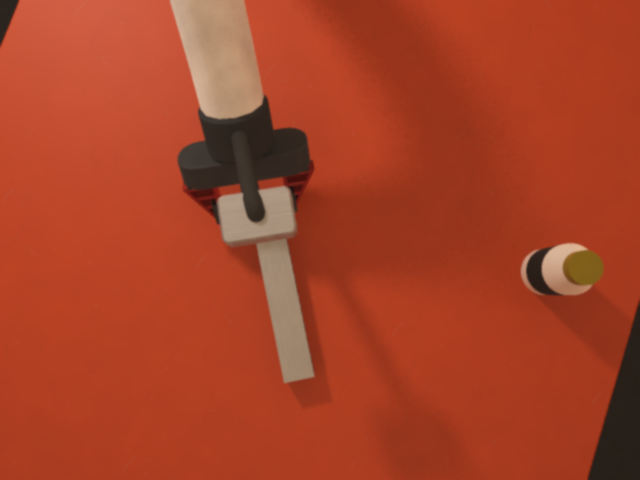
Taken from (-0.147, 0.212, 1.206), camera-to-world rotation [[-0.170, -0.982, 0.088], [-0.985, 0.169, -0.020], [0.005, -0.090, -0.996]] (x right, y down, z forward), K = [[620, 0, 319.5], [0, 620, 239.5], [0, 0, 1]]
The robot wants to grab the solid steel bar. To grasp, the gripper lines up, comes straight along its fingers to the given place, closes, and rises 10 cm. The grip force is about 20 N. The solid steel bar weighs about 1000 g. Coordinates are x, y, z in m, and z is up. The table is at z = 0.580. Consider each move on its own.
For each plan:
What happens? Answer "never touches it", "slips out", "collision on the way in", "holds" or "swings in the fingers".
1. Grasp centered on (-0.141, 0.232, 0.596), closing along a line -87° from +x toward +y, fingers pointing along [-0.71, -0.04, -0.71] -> holds
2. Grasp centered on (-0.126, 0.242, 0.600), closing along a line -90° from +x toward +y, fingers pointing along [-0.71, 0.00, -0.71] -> holds
